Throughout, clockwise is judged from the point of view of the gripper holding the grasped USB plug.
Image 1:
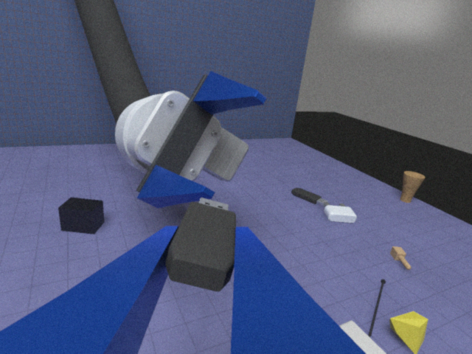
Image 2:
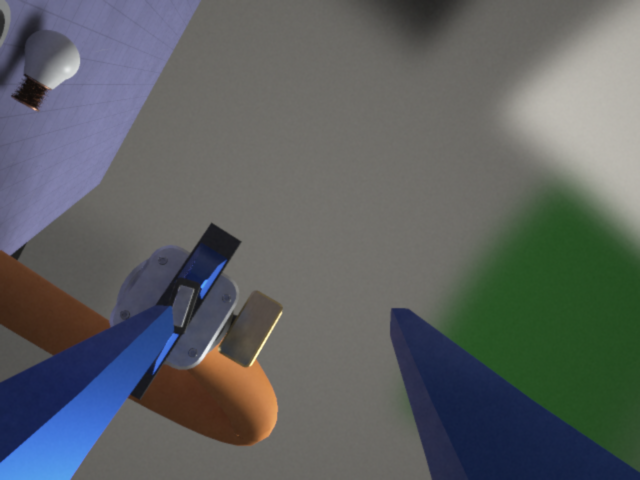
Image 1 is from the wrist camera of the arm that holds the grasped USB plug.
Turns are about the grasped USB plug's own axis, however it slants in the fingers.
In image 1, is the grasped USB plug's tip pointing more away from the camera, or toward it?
away

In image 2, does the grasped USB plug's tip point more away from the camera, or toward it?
toward

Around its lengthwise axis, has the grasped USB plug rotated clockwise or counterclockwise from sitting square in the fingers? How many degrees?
clockwise, 15°

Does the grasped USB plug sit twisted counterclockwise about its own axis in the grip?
no
